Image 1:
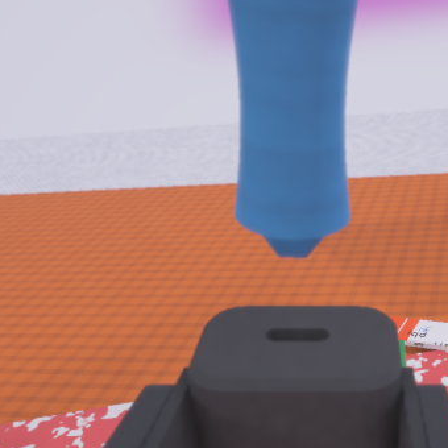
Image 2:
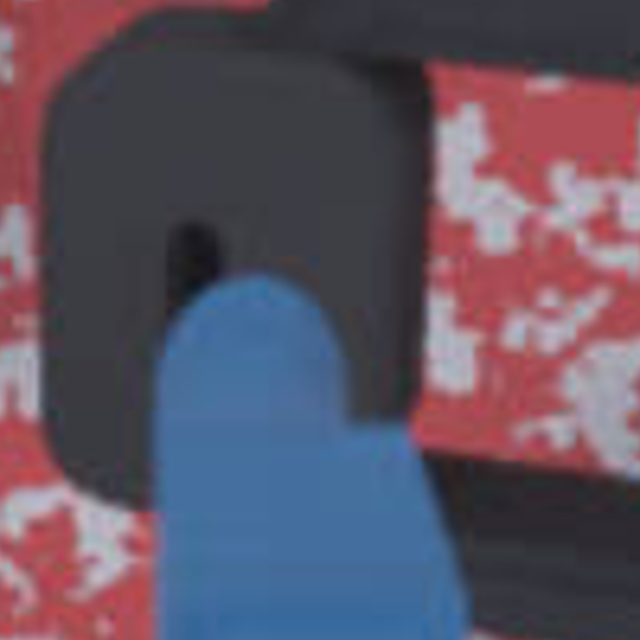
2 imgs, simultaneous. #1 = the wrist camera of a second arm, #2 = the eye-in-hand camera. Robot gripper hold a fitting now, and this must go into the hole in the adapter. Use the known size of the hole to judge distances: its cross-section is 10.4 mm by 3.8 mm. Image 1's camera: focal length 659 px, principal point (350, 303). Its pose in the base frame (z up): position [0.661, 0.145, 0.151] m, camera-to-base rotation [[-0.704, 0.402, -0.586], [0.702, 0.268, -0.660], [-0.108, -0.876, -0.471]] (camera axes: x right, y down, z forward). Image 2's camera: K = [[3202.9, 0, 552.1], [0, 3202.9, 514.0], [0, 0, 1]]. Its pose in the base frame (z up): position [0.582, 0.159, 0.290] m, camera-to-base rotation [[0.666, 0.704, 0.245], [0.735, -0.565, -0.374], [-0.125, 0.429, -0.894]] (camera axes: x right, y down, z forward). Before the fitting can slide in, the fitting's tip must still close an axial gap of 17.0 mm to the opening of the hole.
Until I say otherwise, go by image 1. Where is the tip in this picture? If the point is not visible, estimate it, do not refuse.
(292, 255)
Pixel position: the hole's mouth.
(297, 334)
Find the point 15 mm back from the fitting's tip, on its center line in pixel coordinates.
(292, 157)
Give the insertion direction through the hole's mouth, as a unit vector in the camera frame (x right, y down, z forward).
[0.00, 0.88, 0.48]
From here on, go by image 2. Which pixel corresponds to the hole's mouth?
(193, 297)
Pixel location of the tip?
(246, 374)
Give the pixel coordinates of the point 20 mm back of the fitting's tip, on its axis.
(261, 464)
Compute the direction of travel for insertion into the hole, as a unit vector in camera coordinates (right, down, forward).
[0.11, -0.33, 0.94]
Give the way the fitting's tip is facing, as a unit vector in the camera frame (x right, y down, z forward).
[-0.13, -0.29, 0.95]
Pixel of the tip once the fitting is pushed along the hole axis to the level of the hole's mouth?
(299, 299)
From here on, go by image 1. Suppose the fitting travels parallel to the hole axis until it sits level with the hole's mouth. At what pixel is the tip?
(297, 359)
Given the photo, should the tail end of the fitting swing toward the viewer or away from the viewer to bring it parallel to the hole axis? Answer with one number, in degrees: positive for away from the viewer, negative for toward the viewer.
14.0
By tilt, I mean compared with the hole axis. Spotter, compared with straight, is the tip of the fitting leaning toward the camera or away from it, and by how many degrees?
Away from the camera, 14.0°
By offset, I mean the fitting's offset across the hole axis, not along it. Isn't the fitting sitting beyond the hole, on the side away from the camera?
No
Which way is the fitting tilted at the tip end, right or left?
Left
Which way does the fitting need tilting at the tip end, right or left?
Right
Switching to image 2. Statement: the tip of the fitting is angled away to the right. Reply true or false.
false
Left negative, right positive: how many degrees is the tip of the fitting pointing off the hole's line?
-13.9°
